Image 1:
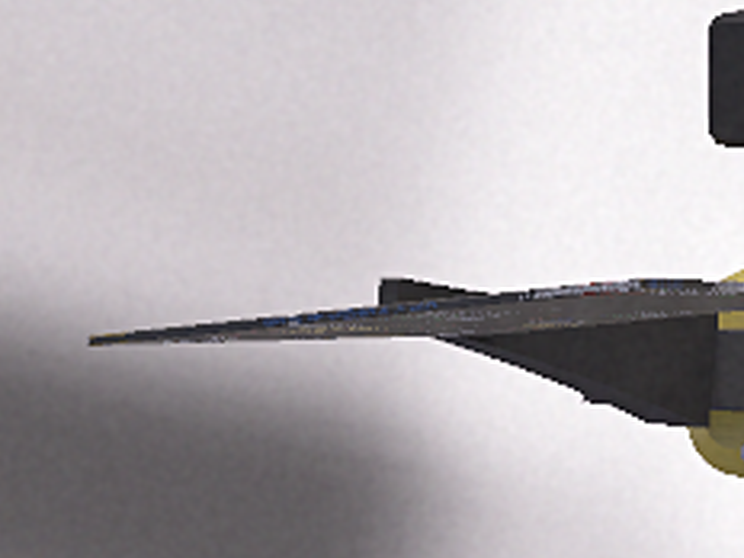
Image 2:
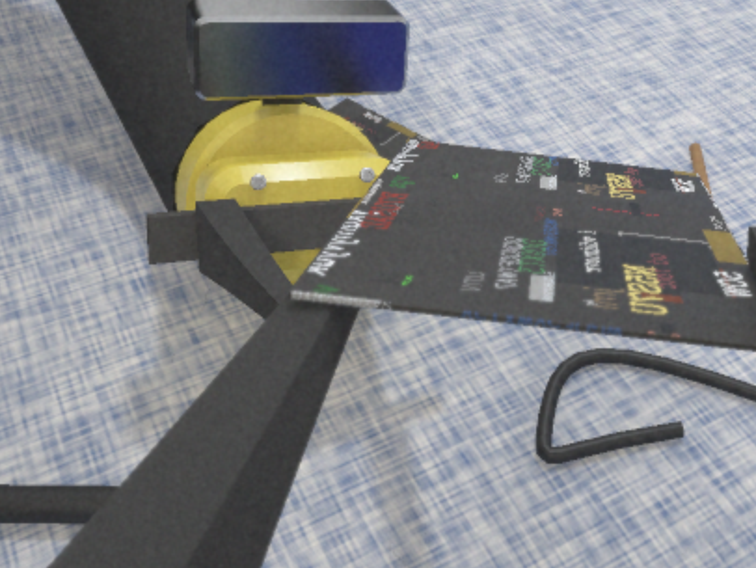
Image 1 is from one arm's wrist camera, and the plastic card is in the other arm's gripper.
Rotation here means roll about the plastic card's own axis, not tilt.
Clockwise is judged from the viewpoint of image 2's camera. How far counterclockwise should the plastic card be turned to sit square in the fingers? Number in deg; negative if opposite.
7

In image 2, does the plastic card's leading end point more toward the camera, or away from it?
Away

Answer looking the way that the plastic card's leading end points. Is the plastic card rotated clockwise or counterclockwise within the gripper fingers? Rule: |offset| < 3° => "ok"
Clockwise

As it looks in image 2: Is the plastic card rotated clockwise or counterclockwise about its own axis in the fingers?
Clockwise
